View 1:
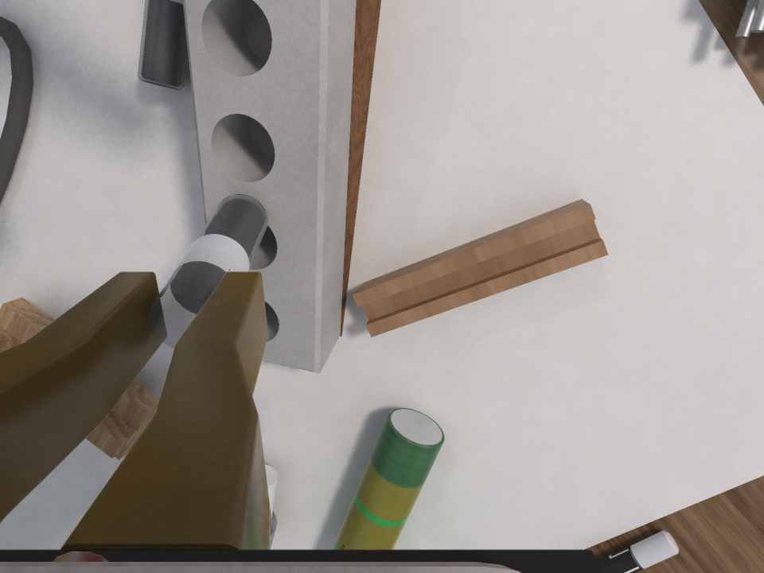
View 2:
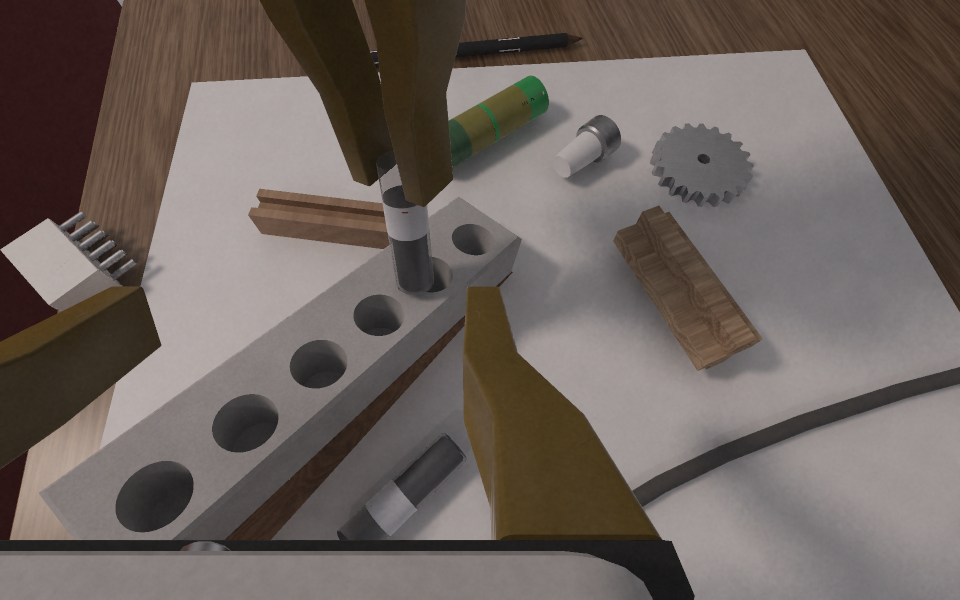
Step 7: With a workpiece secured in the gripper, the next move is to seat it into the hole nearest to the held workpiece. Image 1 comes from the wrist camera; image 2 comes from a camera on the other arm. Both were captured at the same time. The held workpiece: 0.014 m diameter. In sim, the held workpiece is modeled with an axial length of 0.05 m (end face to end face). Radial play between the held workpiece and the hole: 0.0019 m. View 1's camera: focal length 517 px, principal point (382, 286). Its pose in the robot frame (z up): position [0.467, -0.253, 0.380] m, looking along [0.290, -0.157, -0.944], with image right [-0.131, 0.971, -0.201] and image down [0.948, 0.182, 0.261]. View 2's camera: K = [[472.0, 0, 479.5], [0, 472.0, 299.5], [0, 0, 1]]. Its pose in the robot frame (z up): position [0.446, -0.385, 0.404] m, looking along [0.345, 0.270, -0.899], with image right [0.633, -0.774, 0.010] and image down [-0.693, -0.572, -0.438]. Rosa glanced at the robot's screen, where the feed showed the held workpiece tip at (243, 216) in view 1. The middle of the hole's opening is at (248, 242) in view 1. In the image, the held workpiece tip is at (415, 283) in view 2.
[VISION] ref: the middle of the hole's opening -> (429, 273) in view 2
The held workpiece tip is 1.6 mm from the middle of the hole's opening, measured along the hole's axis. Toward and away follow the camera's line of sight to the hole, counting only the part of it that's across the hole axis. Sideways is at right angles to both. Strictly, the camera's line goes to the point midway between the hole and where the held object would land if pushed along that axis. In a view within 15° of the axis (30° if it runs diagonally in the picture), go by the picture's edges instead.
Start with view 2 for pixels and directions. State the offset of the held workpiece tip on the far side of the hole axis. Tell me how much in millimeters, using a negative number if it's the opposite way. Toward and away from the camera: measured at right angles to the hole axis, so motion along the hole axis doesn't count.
-7

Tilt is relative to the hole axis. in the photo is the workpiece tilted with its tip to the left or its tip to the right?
right

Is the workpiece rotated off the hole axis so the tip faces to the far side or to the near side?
Near side

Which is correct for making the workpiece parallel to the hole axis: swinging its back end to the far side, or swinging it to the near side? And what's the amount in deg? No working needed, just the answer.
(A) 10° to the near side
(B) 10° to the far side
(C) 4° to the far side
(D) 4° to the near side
A

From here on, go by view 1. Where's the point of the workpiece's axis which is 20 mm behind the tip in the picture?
(224, 251)

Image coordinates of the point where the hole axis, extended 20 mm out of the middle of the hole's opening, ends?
(212, 273)

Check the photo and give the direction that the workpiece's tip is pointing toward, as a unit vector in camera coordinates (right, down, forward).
[0.00, -0.54, 0.84]

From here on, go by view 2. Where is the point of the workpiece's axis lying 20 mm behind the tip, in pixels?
(409, 240)

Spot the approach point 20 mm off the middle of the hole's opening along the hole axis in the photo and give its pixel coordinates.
(434, 237)

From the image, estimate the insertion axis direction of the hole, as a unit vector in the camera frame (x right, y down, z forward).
[-0.16, 0.59, 0.79]

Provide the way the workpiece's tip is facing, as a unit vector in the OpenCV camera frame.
[0.00, 0.72, 0.69]

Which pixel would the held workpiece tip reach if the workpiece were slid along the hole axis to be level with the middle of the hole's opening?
(415, 286)

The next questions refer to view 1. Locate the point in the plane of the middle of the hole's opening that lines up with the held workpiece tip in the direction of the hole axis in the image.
(245, 214)

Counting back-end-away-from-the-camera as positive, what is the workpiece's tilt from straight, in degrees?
-8 degrees

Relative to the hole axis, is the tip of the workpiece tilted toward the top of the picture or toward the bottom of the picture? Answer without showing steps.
Up

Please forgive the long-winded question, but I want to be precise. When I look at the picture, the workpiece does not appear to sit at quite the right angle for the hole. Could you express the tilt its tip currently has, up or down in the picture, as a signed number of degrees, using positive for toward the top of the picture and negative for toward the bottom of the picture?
+11°
